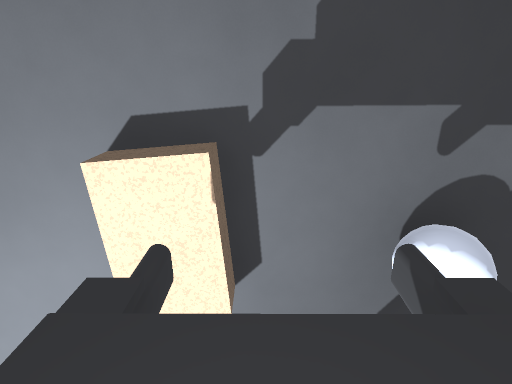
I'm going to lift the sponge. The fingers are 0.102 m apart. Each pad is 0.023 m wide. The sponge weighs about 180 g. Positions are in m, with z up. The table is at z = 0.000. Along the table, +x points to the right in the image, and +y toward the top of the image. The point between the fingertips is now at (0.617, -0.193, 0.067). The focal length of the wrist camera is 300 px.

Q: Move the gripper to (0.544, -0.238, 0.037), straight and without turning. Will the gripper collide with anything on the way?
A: No.
